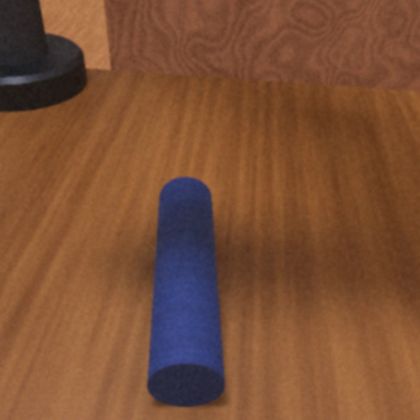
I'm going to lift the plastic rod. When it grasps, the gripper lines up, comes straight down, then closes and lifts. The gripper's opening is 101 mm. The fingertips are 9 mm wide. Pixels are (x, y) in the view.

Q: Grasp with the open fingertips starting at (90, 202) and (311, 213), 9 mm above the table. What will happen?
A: It's held firmly, and lifts cleanly.
